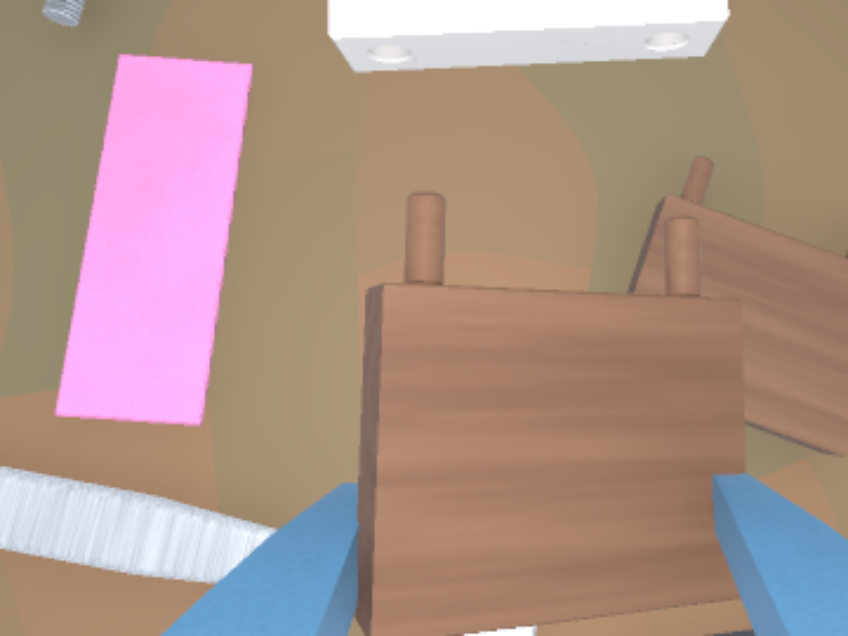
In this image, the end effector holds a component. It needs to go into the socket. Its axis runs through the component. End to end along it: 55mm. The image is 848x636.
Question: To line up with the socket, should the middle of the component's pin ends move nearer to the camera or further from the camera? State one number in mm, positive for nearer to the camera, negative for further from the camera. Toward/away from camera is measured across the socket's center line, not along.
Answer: +0.7
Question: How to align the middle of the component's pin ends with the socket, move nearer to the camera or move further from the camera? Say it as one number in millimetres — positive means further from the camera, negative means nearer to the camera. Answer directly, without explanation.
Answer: -0.7
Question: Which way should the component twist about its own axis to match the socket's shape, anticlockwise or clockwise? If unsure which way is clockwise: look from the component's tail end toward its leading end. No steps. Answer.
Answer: anticlockwise
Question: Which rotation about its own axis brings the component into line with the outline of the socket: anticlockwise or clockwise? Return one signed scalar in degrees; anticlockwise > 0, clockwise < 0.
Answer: +24.3
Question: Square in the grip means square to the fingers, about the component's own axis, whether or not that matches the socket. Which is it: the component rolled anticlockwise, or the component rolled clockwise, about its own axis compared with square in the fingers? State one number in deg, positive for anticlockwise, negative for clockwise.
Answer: -24.5
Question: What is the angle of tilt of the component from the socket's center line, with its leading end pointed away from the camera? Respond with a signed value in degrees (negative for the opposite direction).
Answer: +1.1
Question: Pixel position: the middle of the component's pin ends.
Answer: x=562, y=207
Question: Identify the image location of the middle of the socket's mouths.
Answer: x=527, y=48
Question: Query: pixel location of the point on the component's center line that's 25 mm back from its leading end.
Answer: x=562, y=382
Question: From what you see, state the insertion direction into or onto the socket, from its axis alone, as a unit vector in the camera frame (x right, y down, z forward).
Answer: [-0.03, -0.99, 0.12]
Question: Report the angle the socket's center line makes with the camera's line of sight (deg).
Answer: 68.8
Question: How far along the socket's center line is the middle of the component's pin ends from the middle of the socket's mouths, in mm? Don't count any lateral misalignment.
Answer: 23.9 mm
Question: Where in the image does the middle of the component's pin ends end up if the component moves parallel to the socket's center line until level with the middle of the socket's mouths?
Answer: x=556, y=48
